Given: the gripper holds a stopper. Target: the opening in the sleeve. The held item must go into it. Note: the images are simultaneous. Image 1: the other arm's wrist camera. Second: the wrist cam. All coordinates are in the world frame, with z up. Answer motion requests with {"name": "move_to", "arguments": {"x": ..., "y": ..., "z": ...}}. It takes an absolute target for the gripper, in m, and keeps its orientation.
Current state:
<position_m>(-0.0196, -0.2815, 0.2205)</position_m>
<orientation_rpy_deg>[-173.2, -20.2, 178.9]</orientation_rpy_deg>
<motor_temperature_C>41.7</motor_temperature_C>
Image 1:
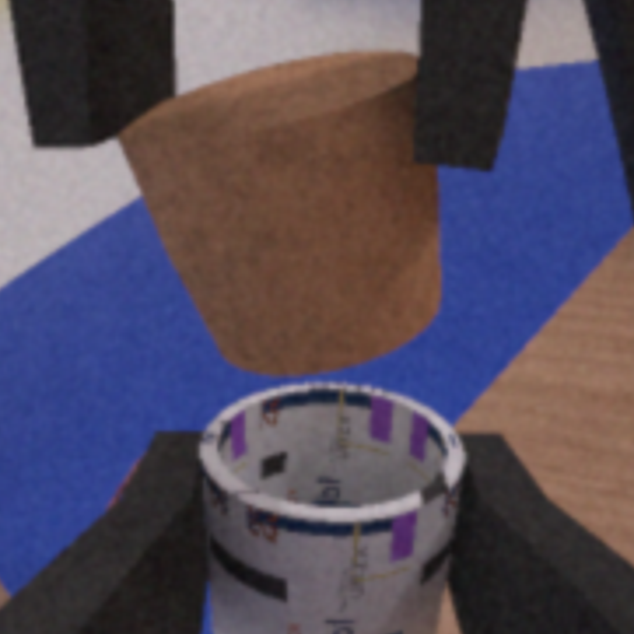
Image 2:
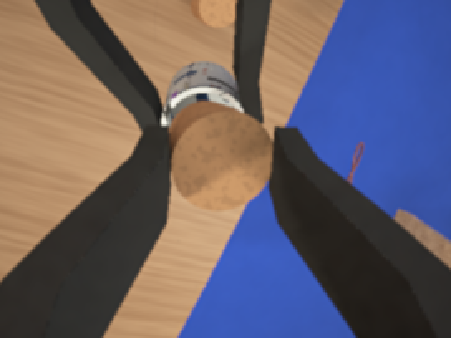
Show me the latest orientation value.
[-173.2, -20.2, 178.9]

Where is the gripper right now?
(-0.0196, -0.2815, 0.2205)
